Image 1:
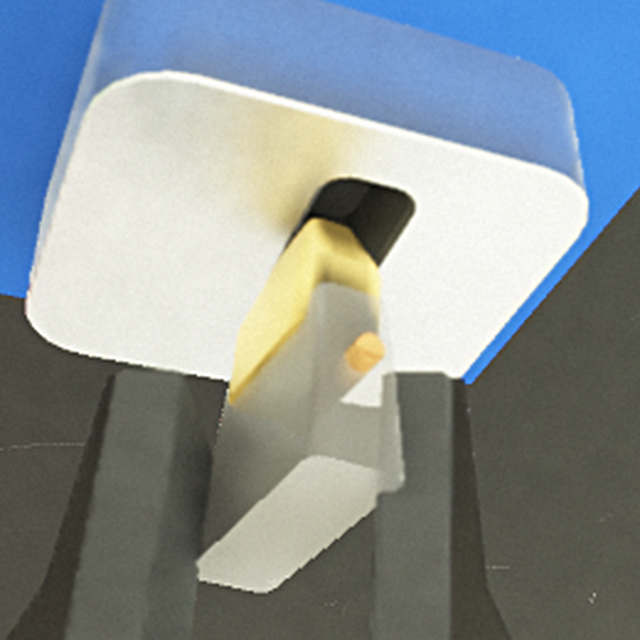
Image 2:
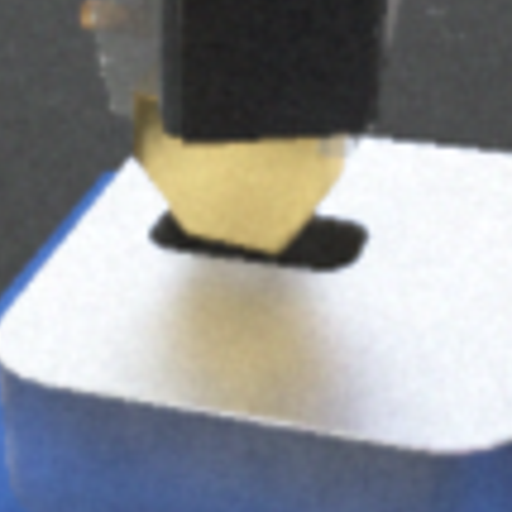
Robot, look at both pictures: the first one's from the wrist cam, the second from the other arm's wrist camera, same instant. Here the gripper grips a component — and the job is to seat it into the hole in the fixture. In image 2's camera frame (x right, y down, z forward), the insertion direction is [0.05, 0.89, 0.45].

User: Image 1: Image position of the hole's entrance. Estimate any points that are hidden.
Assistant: x=340, y=244
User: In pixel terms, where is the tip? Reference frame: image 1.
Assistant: x=312, y=250
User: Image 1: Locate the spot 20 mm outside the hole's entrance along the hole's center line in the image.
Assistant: x=341, y=392
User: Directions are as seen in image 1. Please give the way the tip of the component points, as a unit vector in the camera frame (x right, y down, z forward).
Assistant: [0.02, -0.79, 0.62]
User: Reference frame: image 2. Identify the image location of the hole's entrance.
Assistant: x=257, y=234
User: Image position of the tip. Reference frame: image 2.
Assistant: x=238, y=228
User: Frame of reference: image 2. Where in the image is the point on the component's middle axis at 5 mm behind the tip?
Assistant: x=238, y=188
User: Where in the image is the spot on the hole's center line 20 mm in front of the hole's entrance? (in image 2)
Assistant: x=254, y=64
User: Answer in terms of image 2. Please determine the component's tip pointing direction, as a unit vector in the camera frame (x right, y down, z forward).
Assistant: [0.03, 0.86, 0.51]
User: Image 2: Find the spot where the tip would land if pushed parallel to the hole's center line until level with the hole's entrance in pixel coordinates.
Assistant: x=239, y=250
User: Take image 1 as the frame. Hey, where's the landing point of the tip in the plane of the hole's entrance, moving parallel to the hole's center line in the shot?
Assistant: x=313, y=232
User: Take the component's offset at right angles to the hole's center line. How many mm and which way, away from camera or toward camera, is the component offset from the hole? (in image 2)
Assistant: 3.3 mm toward the camera.
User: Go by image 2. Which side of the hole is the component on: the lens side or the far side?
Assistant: the lens side
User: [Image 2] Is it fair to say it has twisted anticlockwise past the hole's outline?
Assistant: No
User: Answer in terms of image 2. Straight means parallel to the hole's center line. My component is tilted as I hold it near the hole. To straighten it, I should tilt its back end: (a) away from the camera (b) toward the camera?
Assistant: a
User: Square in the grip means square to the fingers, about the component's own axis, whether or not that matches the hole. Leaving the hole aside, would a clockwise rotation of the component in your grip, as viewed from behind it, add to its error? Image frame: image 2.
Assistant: Yes
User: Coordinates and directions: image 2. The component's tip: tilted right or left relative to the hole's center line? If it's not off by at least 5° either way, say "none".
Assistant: none
